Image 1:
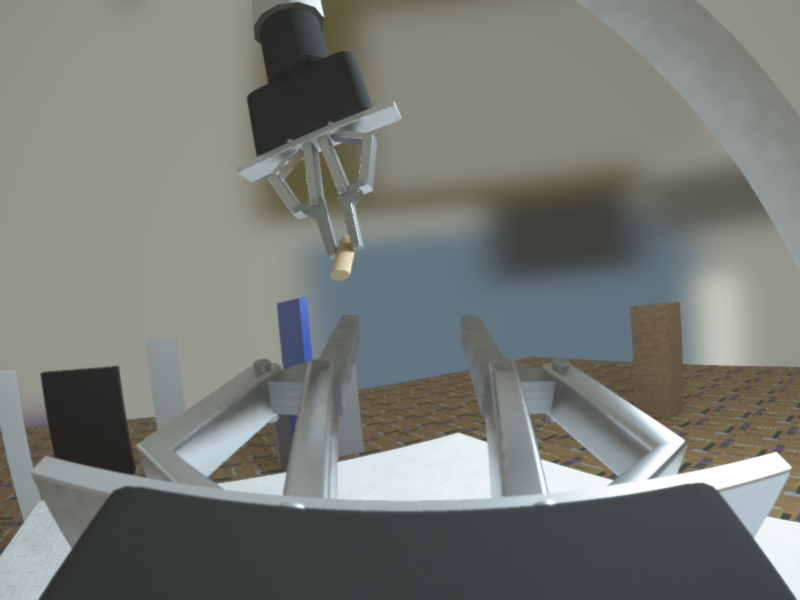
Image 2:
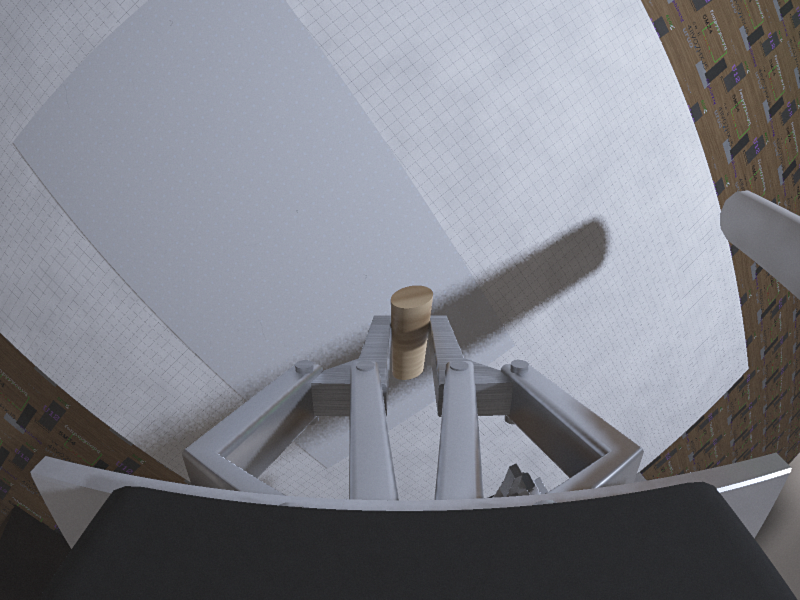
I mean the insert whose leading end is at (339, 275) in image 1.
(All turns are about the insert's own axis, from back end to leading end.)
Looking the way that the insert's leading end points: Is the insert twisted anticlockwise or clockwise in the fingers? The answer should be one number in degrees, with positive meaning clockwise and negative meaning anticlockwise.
-15
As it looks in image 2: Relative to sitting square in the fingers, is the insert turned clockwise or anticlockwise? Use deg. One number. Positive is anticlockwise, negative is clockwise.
15
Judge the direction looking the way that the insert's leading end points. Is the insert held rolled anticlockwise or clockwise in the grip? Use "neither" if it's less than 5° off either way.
anticlockwise
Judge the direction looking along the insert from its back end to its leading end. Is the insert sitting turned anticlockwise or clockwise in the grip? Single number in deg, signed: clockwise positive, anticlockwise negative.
-15
